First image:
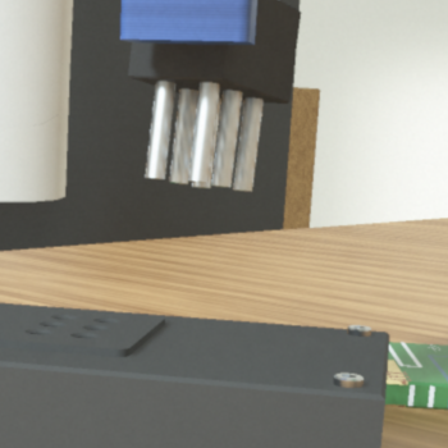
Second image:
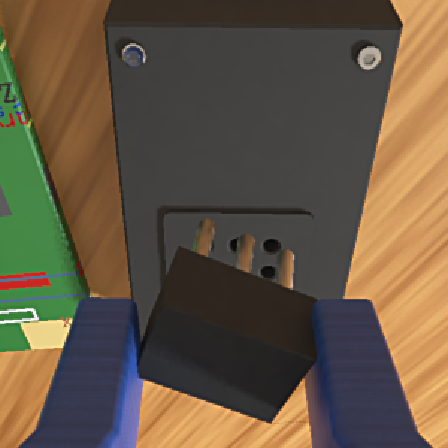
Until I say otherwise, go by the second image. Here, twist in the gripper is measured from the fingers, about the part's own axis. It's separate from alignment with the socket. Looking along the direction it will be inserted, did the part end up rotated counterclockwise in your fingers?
No
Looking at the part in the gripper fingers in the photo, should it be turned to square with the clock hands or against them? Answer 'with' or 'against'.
against
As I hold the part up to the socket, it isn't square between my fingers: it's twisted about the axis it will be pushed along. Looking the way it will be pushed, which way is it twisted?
Clockwise
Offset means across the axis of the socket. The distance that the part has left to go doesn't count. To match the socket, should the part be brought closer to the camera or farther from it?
Farther
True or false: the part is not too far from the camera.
True
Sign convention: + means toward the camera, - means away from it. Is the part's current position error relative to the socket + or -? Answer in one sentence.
The error is +.
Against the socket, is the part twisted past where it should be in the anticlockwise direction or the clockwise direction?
clockwise
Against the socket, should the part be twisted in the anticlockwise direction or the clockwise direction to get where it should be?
anticlockwise
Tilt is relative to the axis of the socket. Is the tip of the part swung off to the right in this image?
Yes.
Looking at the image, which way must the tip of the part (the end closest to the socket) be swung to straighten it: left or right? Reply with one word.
left
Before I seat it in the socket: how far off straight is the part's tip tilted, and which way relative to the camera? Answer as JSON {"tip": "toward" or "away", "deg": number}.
{"tip": "away", "deg": 3}
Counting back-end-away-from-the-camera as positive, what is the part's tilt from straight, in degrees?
-3 degrees
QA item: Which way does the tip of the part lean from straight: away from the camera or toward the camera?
The tip leans 3° away from the camera.
